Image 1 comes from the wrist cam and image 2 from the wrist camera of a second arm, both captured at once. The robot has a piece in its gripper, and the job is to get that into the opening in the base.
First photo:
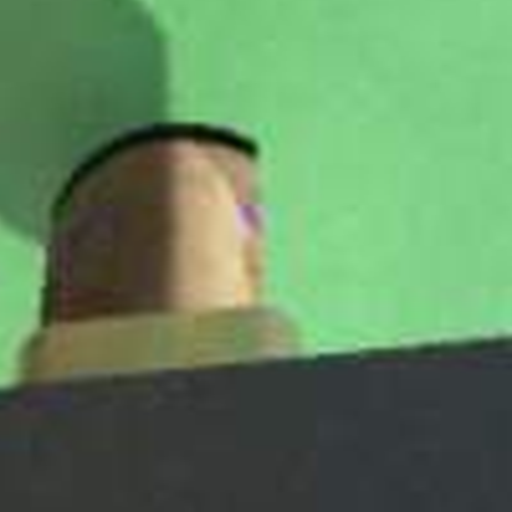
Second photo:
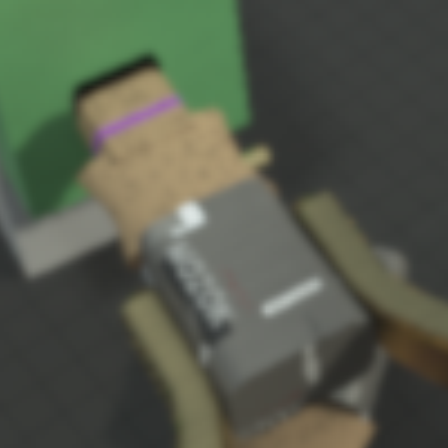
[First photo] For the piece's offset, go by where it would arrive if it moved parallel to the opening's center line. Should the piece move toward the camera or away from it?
away

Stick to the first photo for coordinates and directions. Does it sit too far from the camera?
No.

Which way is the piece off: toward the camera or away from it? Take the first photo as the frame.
Toward the camera, 0.9 mm.
